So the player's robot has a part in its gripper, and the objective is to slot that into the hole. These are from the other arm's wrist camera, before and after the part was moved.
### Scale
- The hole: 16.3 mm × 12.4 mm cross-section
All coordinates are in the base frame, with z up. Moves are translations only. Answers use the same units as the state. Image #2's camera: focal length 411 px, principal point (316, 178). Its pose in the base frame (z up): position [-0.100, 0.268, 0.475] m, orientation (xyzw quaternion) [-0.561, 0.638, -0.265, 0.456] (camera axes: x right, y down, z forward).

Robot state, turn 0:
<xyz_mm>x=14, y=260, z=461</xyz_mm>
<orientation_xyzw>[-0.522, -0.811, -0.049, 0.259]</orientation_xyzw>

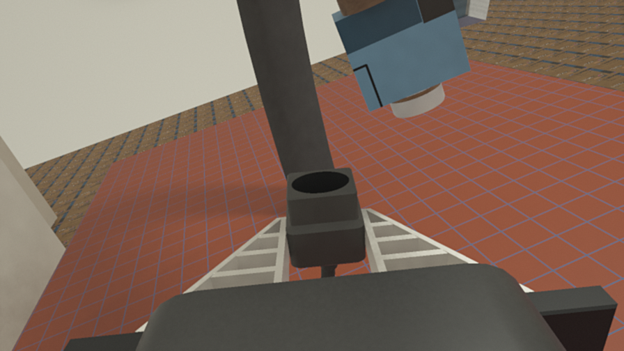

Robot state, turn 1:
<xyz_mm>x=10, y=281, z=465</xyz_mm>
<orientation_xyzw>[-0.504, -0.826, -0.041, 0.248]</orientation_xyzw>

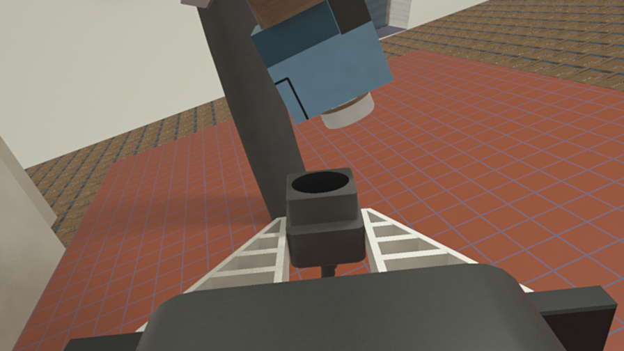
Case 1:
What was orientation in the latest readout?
[-0.504, -0.826, -0.041, 0.248]

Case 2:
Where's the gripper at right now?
x=10, y=281, z=465

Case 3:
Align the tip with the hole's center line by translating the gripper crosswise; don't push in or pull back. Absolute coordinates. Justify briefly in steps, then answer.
Now at x=10, y=281, z=465
Move by x=-13, y=9, z=2
x: 10 - 13 = -3
y: 281 + 9 = 290
z: 465 + 2 = 467
Final answer: x=-3, y=290, z=467
